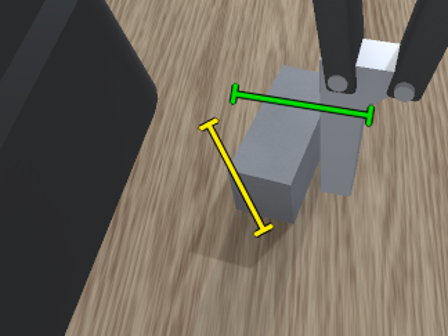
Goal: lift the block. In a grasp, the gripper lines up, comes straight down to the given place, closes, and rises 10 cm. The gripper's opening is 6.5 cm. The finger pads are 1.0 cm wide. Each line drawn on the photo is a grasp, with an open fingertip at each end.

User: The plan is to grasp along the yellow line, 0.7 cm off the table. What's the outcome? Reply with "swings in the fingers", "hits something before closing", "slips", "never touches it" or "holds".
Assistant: slips
